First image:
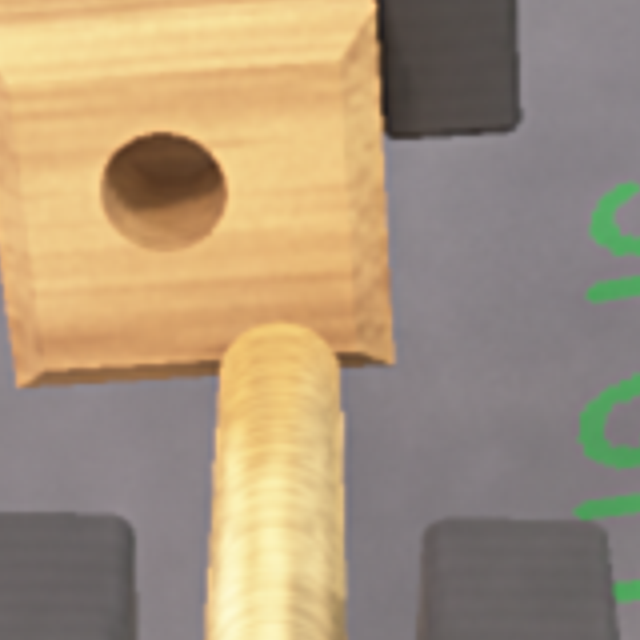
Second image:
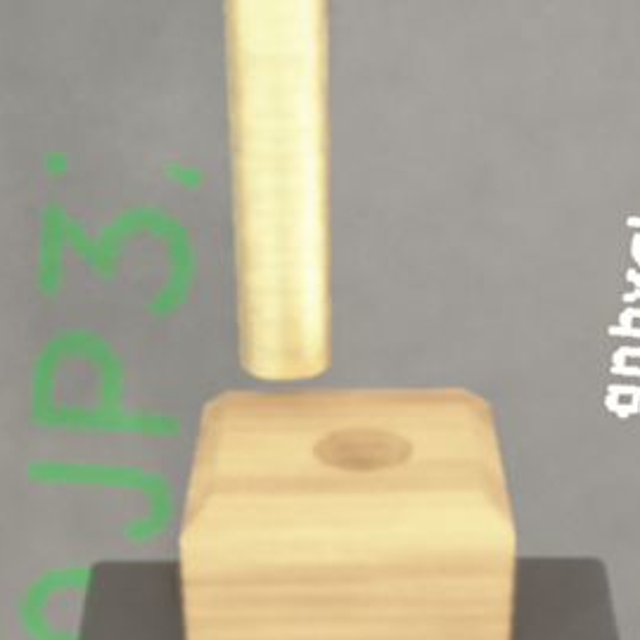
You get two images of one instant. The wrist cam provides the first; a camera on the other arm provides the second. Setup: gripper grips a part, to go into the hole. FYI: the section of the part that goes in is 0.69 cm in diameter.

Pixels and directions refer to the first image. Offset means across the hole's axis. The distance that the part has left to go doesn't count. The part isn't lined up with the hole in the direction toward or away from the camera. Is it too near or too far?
Too far
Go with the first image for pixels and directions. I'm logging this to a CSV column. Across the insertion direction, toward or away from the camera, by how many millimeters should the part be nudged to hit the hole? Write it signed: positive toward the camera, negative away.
10
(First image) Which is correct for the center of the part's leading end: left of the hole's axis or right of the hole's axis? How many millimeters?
7 mm right
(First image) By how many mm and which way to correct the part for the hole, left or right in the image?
7 mm left
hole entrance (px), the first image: (163, 192)
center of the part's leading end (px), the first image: (279, 377)
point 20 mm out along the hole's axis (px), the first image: (146, 351)
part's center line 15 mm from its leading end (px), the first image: (278, 506)
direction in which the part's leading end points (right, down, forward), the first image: [0.02, -0.54, 0.84]
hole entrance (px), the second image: (363, 449)
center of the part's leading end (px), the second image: (285, 361)
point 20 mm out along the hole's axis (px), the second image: (362, 167)
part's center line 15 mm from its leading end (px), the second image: (279, 164)
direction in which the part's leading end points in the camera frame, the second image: [0.01, 0.84, 0.54]
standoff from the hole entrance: 2 mm
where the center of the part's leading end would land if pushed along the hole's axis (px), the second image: (286, 389)
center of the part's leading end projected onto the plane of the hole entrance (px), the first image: (280, 359)
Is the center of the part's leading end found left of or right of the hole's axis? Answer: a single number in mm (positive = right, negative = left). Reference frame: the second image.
-6
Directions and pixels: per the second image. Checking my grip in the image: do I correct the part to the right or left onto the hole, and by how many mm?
Right, 6 mm
